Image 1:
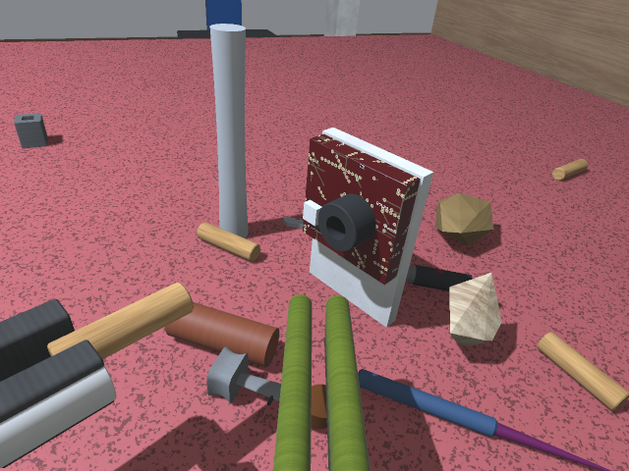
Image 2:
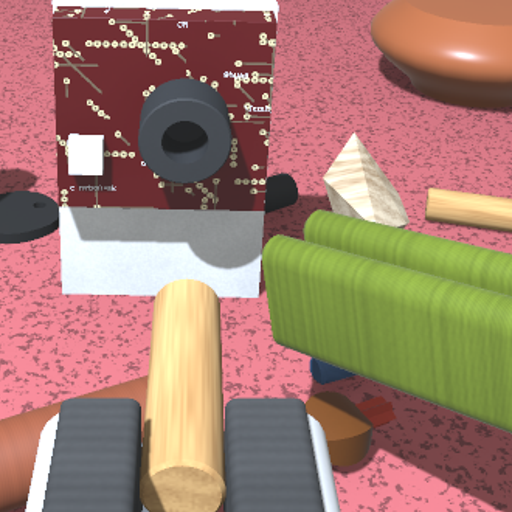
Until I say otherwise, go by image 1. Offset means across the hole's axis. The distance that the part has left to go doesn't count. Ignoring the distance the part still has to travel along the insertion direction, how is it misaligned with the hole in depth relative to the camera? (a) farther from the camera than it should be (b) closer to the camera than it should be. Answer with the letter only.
b
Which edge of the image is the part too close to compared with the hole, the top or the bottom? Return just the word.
top
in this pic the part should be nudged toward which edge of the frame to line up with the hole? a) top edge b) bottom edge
b
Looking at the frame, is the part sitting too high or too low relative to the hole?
Too high
